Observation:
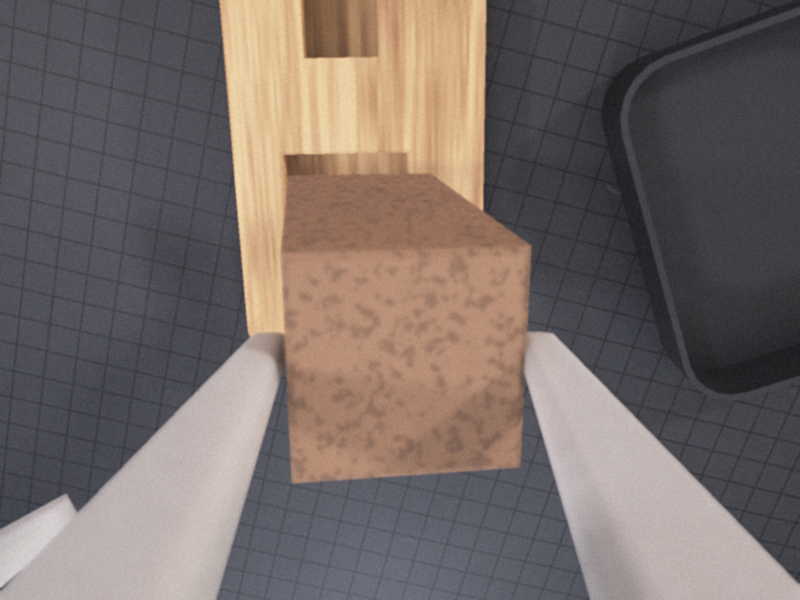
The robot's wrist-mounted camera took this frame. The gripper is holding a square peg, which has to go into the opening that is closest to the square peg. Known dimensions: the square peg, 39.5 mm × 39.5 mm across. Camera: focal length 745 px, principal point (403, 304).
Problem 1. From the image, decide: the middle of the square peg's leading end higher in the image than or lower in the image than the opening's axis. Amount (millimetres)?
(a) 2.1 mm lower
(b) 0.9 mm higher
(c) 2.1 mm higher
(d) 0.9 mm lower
b
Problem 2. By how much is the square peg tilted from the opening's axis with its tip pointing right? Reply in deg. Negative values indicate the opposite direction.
-8
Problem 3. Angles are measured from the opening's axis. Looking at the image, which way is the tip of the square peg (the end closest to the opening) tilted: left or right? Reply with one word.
left
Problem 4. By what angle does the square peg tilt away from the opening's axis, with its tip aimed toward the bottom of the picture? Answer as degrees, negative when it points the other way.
1
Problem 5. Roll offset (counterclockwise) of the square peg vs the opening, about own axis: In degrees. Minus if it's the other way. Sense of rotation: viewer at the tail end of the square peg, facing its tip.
-1
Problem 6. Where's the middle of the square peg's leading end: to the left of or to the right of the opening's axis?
Right
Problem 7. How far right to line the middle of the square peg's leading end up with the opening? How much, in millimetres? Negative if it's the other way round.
-7.3
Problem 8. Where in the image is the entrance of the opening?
(347, 215)
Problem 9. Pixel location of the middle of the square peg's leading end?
(361, 243)
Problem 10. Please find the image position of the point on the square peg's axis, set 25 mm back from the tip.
(368, 264)
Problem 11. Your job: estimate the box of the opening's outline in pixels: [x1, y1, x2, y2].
[282, 152, 409, 275]
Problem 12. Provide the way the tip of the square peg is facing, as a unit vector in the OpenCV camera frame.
[-0.13, -0.29, 0.95]
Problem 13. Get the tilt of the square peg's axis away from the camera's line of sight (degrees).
13
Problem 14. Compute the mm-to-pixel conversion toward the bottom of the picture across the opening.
2.9
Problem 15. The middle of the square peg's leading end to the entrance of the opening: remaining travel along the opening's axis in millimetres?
Can't tell exactly from nearly end-on: probably 29 to 56 mm. A look from the side would settle it.
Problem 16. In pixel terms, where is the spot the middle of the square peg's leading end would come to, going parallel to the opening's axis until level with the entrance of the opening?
(368, 213)
